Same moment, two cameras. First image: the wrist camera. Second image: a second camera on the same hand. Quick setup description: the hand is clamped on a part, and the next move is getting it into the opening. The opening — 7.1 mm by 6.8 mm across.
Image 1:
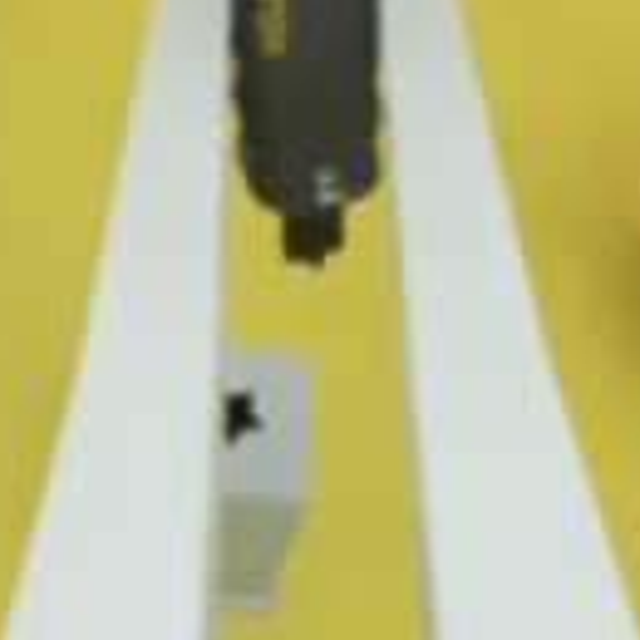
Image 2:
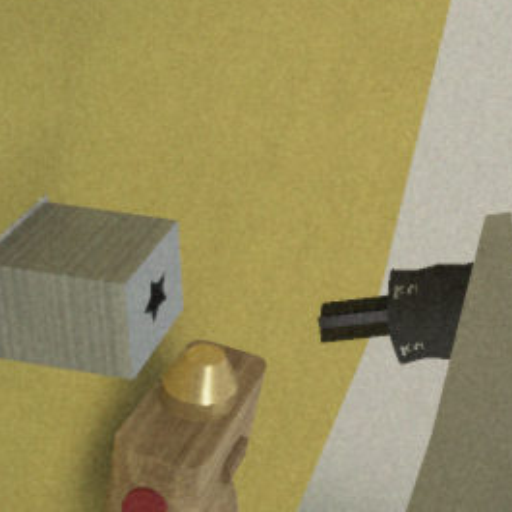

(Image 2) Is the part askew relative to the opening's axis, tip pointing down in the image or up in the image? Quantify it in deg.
down, 14.2°
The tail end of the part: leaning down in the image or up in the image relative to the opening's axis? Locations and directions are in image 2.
up
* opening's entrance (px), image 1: (231, 413)
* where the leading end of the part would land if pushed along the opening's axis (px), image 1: (260, 390)
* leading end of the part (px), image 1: (310, 249)
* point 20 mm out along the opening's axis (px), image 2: (274, 315)
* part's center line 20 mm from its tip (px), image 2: (442, 311)
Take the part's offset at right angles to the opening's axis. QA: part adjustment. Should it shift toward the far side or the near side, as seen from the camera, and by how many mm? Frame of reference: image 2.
Near side, 4.6 mm
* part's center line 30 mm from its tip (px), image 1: (304, 24)
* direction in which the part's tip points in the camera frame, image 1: [0.03, 0.81, 0.59]
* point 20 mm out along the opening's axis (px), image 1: (266, 312)
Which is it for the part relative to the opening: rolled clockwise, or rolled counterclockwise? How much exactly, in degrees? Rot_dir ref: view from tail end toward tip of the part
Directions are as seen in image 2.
counterclockwise, 17.4°
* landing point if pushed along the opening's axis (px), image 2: (166, 301)
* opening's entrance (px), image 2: (156, 297)
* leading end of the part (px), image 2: (322, 324)
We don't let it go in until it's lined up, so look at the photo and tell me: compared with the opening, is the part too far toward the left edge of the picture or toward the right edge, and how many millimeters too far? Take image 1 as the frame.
Toward the right edge, 2.1 mm
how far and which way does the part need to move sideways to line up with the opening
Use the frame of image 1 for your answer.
2.1 mm left
